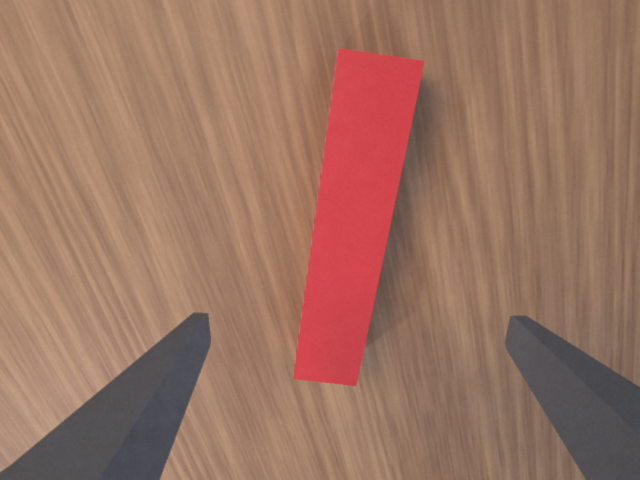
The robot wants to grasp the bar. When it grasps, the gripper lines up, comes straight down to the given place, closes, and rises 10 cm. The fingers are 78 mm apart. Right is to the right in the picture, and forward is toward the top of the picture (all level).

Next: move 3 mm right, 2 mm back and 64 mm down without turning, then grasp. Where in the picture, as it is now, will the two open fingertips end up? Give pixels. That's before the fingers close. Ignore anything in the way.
(259, 244) and (446, 246)

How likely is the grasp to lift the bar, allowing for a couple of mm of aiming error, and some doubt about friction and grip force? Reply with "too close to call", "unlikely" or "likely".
too close to call
